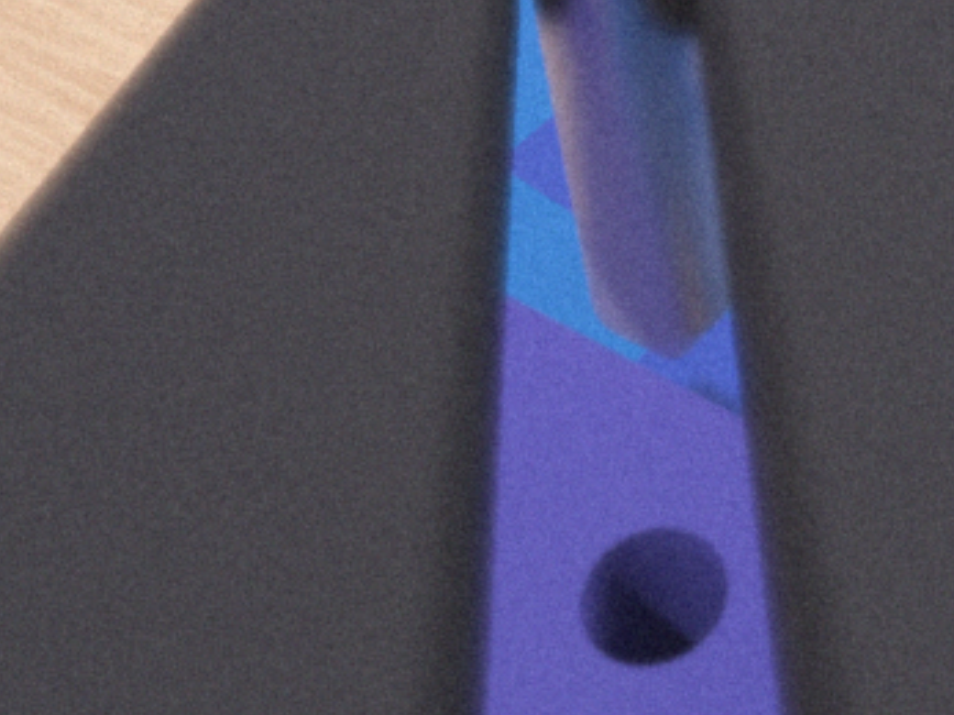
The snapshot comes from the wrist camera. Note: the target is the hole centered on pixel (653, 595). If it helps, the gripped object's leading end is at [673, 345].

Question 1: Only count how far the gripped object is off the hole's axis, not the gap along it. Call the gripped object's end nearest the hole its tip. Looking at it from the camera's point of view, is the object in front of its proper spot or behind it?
behind
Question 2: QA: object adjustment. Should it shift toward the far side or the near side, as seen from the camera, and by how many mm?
Near side, 7.8 mm
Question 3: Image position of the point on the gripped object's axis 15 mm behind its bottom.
[645, 175]
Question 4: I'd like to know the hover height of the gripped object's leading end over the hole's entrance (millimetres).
11.4
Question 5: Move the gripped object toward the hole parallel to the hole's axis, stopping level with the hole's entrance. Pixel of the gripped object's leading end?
[716, 456]
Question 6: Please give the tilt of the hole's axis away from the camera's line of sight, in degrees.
37
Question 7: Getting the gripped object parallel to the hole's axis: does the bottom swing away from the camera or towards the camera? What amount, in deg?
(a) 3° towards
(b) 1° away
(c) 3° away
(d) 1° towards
a
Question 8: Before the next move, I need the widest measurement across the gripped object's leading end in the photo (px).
35
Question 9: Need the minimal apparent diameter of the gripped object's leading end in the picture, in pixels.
27
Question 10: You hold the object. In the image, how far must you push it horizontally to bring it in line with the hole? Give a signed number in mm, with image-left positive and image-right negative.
+7.1 mm
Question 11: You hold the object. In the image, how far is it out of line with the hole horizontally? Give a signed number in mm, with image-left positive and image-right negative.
-7.1 mm
